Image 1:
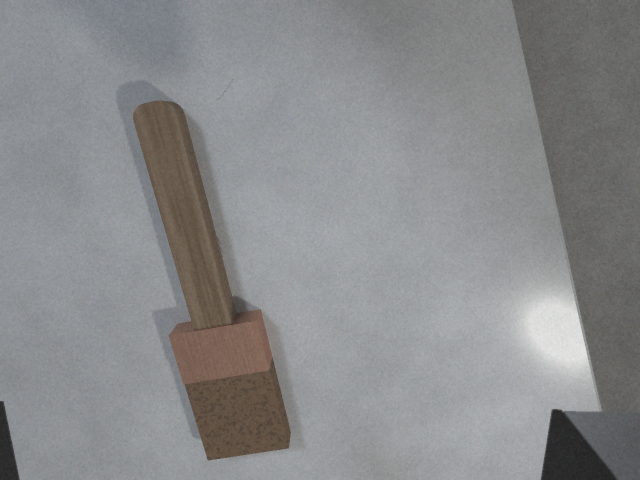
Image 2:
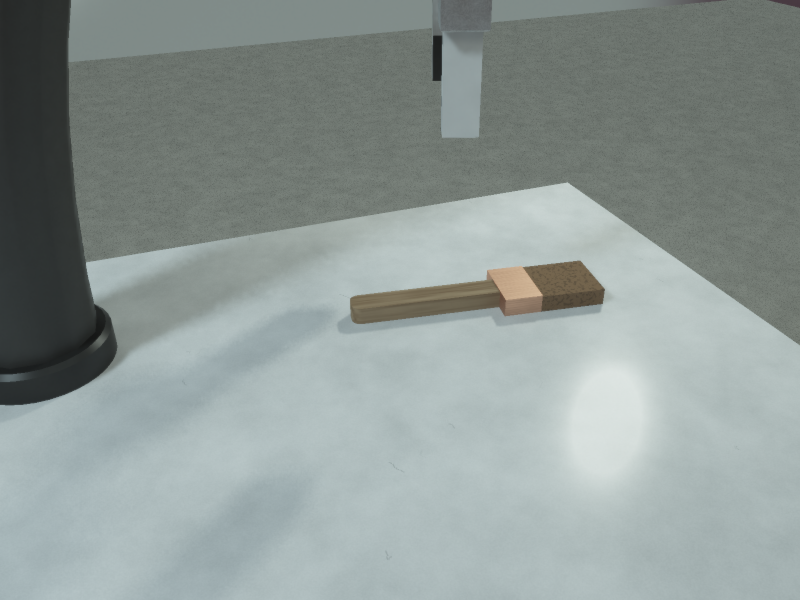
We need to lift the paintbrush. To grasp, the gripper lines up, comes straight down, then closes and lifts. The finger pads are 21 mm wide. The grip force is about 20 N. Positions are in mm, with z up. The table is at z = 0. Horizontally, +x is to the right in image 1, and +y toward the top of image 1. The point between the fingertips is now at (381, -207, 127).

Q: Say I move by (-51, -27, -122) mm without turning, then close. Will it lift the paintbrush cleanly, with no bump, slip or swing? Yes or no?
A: Yes
